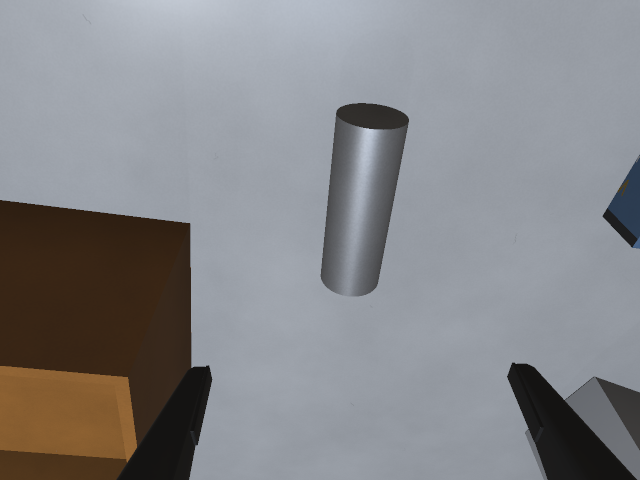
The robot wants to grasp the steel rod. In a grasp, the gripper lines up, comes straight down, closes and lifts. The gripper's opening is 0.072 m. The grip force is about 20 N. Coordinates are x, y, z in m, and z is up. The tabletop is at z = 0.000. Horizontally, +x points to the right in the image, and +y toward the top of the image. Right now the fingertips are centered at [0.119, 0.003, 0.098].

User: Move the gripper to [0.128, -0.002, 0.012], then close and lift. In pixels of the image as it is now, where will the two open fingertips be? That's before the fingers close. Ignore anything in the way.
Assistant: [273, 206] and [453, 204]

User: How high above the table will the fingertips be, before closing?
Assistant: 0.012 m

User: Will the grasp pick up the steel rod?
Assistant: Yes

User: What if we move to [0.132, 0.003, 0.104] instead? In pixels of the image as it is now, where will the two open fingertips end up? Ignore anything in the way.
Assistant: [259, 392] and [570, 390]

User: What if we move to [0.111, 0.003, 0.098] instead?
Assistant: [176, 372] and [475, 369]

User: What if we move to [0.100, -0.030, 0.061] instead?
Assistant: [188, 346] and [395, 344]

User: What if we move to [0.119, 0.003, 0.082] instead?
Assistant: [222, 322] and [488, 320]
